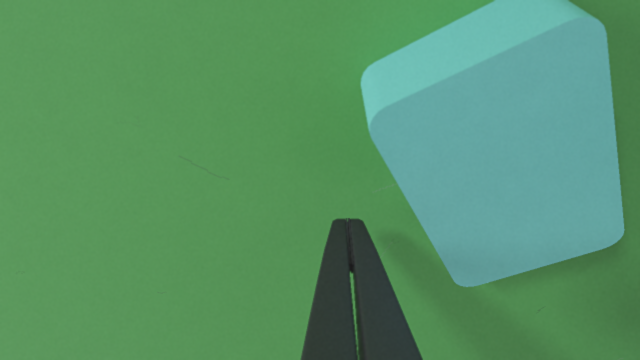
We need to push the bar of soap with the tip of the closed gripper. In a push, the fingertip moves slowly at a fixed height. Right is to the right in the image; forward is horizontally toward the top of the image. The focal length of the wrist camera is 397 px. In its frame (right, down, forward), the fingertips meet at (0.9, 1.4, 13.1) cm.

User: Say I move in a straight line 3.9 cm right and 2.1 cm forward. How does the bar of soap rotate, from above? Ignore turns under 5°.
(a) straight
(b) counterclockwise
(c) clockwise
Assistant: a

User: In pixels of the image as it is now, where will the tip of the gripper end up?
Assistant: (483, 171)

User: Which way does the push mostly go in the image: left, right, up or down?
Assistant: right

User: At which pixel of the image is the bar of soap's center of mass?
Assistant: (495, 162)

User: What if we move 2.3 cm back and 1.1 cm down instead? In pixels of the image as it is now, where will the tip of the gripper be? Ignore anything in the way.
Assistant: (343, 242)
